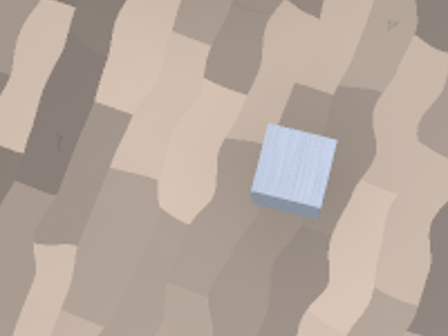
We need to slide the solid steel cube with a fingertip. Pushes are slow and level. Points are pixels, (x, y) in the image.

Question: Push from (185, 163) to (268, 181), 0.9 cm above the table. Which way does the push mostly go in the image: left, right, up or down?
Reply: right

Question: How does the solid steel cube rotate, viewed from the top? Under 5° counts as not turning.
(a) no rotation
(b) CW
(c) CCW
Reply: c
